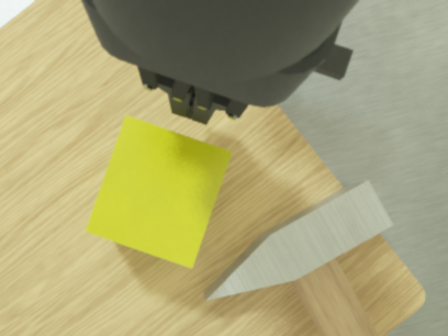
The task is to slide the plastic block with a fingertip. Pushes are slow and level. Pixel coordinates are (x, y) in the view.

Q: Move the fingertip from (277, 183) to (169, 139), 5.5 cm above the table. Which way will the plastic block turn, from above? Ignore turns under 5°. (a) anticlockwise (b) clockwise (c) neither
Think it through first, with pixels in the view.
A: In the view, it goes mostly left.
The center of mass is at (160, 194).
The push's line passes above the center of mass.
Pushing left, above the center of mass, turns it counterclockwise.
Answer: a
